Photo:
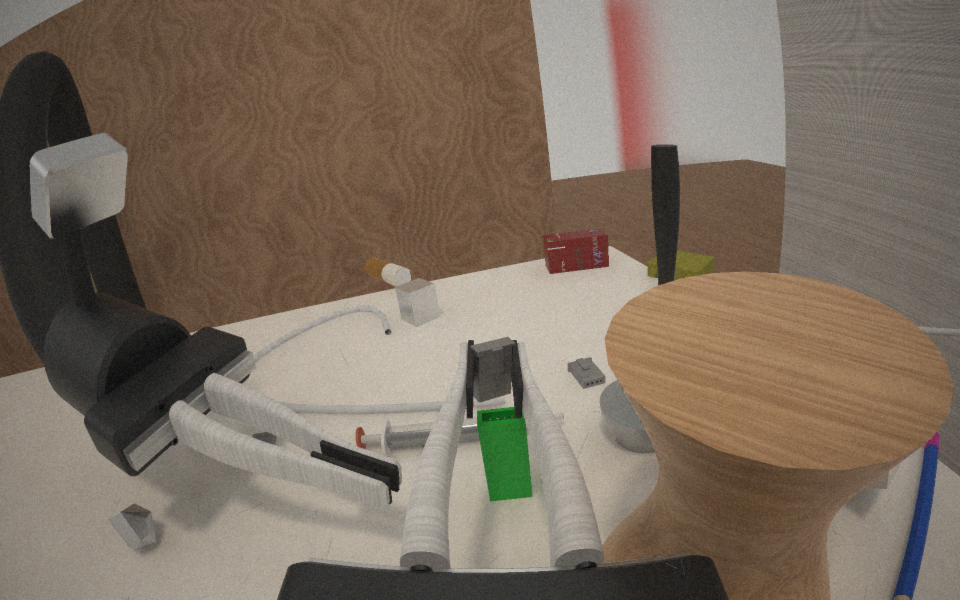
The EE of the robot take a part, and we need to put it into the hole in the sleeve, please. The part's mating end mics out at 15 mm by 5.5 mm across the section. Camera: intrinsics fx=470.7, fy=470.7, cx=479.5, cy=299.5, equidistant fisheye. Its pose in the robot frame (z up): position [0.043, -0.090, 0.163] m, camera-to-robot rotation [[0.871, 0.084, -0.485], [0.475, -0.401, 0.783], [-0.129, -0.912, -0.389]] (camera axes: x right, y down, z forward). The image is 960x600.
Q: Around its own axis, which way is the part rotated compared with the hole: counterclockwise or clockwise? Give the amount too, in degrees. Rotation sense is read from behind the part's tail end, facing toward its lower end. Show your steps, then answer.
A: Across its lower end, its midline runs from (475, 399) to (508, 390)
Matched to the hole, that would run from (474, 395) to (510, 395)
So it's rolled about 27° counterclockwise
Answer: 27 degrees counterclockwise
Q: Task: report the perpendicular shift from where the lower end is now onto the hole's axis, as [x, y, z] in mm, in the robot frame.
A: [4.3, -2.8, 0.0]
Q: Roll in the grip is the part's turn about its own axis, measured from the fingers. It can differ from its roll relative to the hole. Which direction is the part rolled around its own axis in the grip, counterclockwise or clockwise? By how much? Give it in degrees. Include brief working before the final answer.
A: Across its lower end, its midline runs from (475, 399) to (508, 390)
Square in the fingers, that would run from (474, 395) to (510, 395)
So it's rolled about 27° counterclockwise
Answer: 27 degrees counterclockwise
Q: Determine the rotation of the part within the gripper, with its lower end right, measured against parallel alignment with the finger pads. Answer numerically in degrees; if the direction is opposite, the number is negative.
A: 0
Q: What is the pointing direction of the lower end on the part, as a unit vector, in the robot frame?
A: [-0.12, -0.06, -0.99]
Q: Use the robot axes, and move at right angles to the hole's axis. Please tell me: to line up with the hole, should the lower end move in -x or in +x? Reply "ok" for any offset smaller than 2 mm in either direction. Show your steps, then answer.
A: Move right ≈ 2.2 mm, along [0.85, 0.52, 0.00]
Move away from the camera ≈ -4.6 mm, along [-0.52, 0.85, 0.00]
x: 2.2 × 0.85 + -4.6 × -0.52 = 4.3 mm
Answer: +x
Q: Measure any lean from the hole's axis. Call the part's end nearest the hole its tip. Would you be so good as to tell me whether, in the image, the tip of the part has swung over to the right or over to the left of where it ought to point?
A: It has swung 7° over to the left.
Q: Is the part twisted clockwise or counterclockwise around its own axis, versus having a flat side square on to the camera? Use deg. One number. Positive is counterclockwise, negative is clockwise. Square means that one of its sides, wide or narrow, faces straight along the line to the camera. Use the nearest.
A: 28
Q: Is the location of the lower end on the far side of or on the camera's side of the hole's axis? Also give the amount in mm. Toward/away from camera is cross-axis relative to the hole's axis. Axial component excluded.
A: 4.6 mm to the far side
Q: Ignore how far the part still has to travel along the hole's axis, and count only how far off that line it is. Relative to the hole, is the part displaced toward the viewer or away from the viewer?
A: Away from the viewer
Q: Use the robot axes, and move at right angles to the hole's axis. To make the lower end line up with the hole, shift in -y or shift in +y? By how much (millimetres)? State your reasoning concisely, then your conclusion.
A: Move right ≈ 2.2 mm, along [0.85, 0.52, 0.00]
Move away from the camera ≈ -4.6 mm, along [-0.52, 0.85, 0.00]
y: 2.2 × 0.52 + -4.6 × 0.85 = -2.8 mm
Answer: 2.8 mm -y
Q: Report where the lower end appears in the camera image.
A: (492, 395)
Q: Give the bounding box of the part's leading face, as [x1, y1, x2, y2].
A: [472, 387, 511, 403]
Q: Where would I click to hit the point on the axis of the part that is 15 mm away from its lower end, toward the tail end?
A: (492, 363)
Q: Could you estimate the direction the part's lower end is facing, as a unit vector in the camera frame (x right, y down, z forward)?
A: [0.00, 0.92, 0.40]
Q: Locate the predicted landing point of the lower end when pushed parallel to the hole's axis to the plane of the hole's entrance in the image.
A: (494, 409)
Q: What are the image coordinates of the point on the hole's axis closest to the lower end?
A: (498, 400)
